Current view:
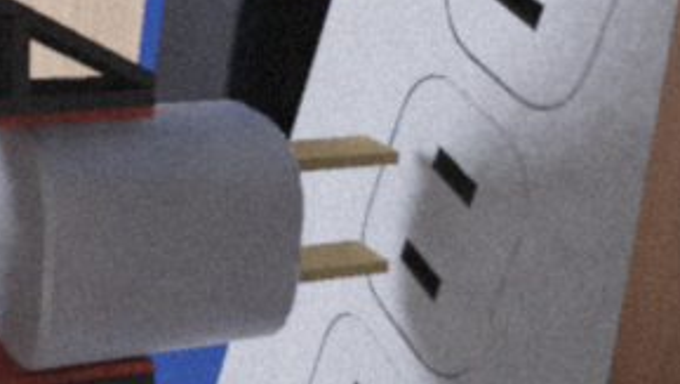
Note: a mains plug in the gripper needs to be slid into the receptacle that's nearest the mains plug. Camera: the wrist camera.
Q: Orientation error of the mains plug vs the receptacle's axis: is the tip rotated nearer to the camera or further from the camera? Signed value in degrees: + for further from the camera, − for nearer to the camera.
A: 3
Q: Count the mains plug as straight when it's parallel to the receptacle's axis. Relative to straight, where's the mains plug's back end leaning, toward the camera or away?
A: It's leaning toward the camera.
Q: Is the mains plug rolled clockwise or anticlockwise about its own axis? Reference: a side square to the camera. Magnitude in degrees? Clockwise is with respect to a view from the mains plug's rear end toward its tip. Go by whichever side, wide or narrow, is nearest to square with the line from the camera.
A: 23° clockwise
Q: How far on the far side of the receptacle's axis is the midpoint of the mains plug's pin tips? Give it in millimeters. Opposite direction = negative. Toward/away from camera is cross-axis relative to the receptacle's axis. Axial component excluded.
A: 4.1
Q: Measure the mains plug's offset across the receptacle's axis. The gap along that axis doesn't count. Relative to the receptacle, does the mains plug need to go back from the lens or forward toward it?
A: Forward toward the lens, 4.1 mm.
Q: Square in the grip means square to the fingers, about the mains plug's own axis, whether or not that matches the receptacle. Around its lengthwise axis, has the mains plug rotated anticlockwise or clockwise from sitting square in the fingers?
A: clockwise
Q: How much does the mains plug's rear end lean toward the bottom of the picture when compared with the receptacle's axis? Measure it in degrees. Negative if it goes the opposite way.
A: 4
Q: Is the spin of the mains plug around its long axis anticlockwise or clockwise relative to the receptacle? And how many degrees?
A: 16° anticlockwise
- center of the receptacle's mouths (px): (436, 223)
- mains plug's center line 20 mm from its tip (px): (225, 217)
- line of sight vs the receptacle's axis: 55°
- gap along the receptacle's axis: 4.6 mm
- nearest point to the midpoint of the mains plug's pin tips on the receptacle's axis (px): (400, 223)
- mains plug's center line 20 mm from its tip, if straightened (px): (220, 203)
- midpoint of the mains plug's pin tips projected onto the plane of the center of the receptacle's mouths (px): (414, 202)
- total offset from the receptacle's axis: 4.7 mm
